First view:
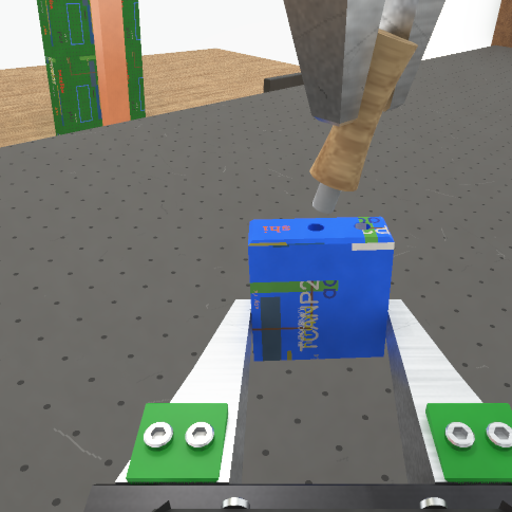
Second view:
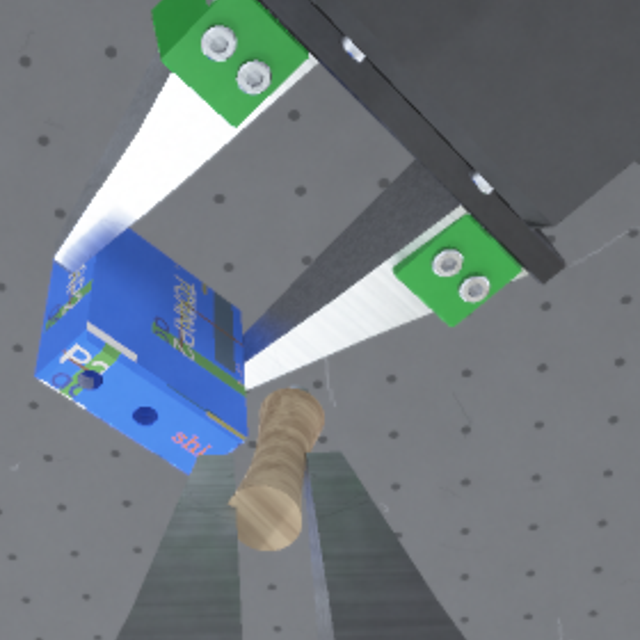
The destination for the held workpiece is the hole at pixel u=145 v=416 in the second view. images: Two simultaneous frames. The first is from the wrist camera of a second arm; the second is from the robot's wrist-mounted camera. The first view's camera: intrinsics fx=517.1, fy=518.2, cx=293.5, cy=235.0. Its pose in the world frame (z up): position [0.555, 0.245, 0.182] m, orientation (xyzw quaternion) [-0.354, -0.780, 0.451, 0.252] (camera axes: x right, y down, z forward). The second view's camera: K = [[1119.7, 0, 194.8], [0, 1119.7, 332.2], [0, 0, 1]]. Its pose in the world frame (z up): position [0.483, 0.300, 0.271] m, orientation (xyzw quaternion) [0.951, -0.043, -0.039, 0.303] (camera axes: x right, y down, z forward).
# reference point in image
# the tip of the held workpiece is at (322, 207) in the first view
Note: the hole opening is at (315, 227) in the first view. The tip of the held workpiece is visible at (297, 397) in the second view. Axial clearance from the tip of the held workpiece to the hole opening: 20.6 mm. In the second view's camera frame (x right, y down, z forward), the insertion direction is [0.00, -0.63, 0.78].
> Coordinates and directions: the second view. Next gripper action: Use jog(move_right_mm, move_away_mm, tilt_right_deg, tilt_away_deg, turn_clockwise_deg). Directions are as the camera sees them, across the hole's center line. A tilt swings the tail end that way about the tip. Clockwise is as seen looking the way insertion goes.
jog(-24.4, 22.6, 12, 15, 0)
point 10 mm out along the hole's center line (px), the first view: (316, 192)
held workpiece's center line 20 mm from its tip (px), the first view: (361, 108)
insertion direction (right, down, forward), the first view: [0.01, 0.89, 0.46]
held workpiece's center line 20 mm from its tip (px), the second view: (278, 466)
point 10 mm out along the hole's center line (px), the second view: (143, 457)
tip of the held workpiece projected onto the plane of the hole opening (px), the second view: (288, 311)
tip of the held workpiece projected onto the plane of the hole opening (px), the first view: (320, 298)
